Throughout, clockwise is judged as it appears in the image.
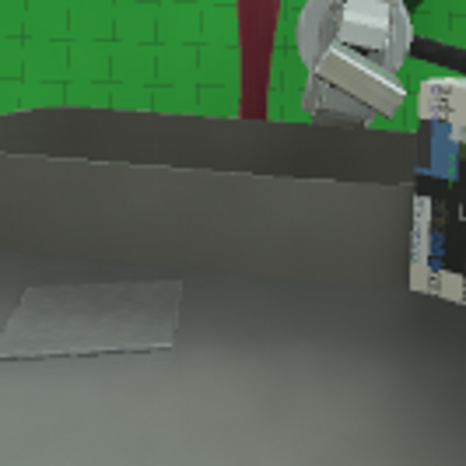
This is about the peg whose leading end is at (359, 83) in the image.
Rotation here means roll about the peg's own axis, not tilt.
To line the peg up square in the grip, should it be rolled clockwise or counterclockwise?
Counterclockwise
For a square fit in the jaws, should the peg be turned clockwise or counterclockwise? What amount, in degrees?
Counterclockwise, 18.8 deg
